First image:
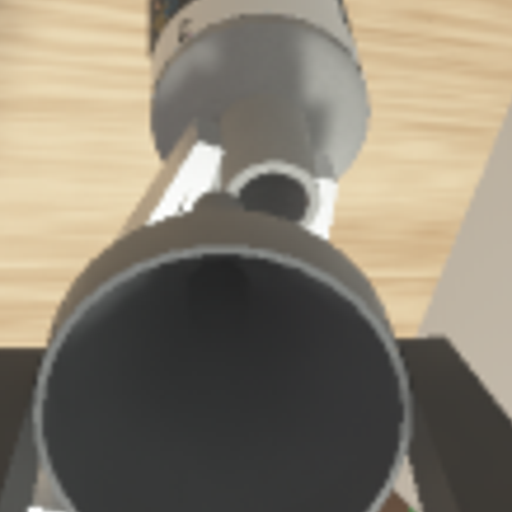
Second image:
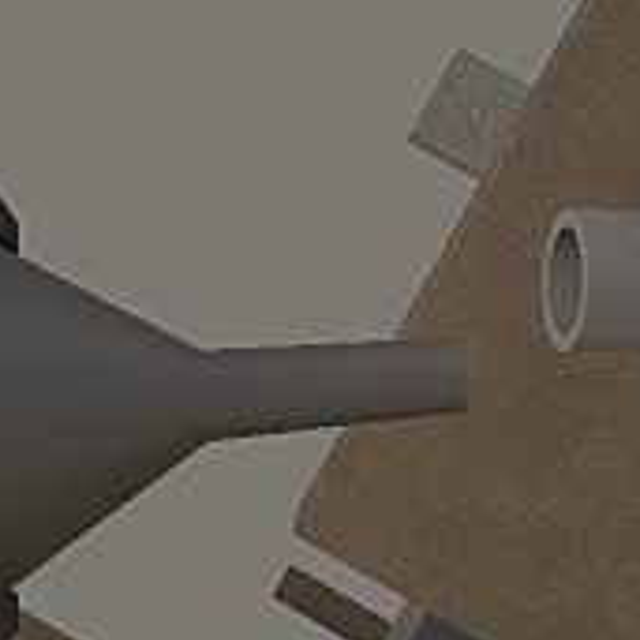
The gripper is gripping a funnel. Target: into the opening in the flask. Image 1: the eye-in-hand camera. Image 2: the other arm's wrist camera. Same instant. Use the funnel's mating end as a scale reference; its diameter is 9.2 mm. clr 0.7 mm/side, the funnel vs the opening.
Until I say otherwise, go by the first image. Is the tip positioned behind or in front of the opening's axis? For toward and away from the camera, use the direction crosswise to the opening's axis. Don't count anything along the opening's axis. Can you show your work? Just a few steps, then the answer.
The first image: tip at [216, 214], opening at [272, 203]
The second image: tip at [463, 374], opening at [564, 280]
Let g be the gap along the axis, d the offset away from the first image's camera, and s the offset to the right in the first image
s ≈ -7.8 mm
In the first image it looks 0.5 mm out along the axis: 0.58 g + 0.82 d + 0.03 s = 0.5
In the second image it looks 9.4 mm out along the axis: 0.95 g - 0.28 d + 0.14 s = 9.4
Solving: g = 9.4 mm, d = -5.7 mm
So: in front
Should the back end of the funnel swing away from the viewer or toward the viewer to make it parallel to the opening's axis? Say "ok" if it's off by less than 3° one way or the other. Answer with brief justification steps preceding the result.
If it were straight, the funnel would be seen about 35° from end-on
It's seen about 20° from end-on
Its back end leans 35 - 20 = 15° toward the viewer, so its tip points away from the viewer
So: away
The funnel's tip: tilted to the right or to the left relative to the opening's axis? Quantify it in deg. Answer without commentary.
right, 1°
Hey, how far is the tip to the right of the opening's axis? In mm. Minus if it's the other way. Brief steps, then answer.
Tip at [216, 214], opening at [272, 203]
Gap along the axis ≈ 9.3 mm
Pushed straight in, it lands at [213, 176]
Its miss has a component of 55.1 px to the left
Scale that way ≈ 7.09 px/mm
Offset = 55.1 / 7.09 = 7.8 mm
So: -7.8
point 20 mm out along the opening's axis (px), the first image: [284, 291]
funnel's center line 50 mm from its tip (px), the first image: [221, 387]
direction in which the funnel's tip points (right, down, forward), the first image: [0.00, -0.30, 0.95]
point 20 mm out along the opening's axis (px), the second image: [362, 274]
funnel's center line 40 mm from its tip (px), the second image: [63, 407]
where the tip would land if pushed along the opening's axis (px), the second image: [555, 376]
